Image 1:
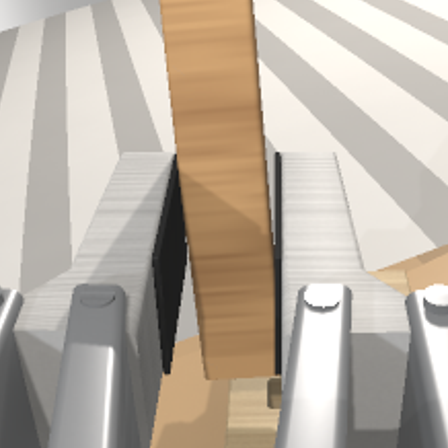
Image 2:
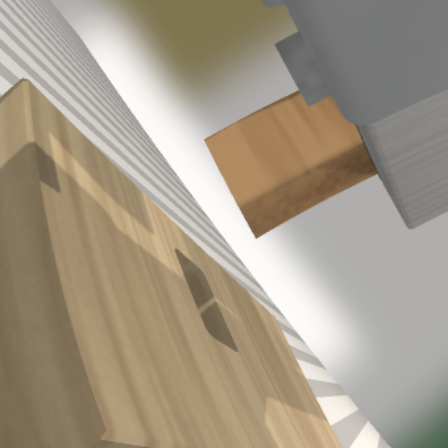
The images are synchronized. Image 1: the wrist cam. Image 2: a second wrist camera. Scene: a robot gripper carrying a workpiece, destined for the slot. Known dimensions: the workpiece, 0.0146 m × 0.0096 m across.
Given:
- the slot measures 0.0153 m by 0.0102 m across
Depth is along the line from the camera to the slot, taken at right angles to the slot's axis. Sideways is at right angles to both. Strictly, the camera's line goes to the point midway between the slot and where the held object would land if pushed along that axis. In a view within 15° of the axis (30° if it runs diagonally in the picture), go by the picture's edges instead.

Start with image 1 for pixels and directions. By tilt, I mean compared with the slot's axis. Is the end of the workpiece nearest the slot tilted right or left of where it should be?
right

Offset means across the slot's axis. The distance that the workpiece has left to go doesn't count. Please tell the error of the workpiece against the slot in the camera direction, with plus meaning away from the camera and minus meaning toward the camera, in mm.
-3.6 mm

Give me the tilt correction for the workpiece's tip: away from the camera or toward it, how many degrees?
Away from the camera, 5.5°

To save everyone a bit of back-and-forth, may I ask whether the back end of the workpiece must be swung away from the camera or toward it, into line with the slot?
Toward

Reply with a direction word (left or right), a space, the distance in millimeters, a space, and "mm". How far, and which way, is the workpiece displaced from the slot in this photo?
left 11.6 mm
